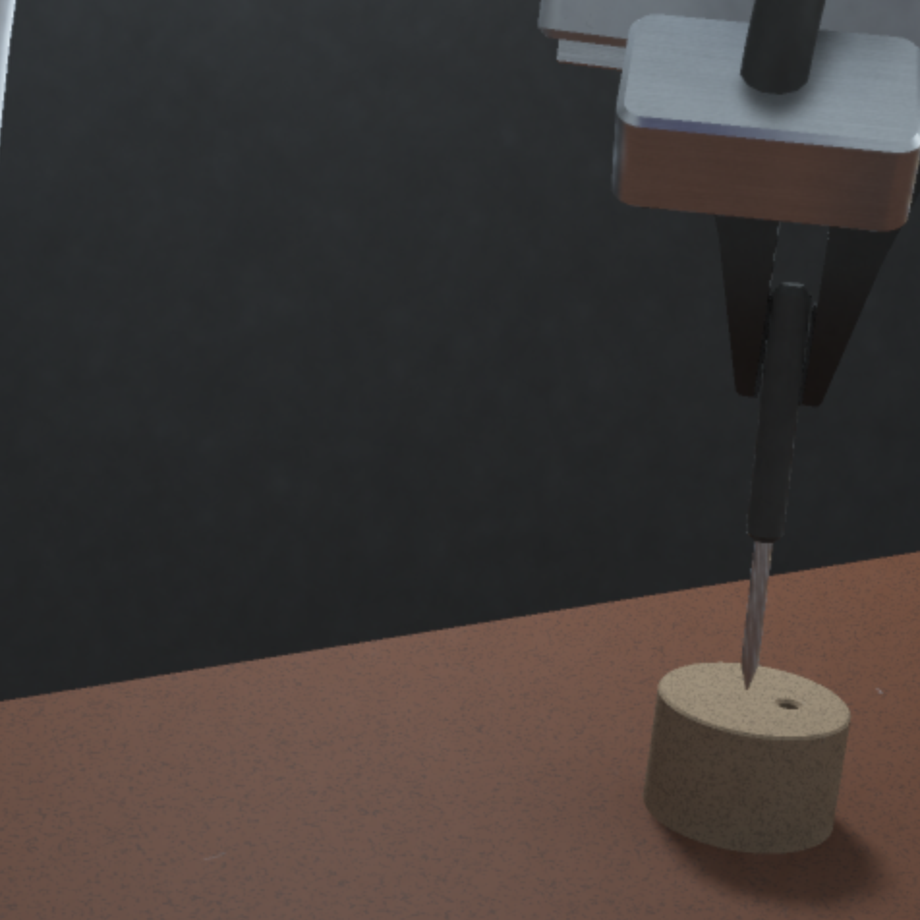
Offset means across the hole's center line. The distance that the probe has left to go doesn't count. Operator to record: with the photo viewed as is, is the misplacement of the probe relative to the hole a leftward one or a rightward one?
Leftward
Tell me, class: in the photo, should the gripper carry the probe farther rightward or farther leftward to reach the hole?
It should carry it farther rightward.
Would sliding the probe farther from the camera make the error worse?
No
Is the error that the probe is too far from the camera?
No
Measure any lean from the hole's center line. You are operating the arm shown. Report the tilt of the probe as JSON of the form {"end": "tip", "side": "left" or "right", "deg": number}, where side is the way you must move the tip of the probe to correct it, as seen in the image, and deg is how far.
{"end": "tip", "side": "left", "deg": 2.0}
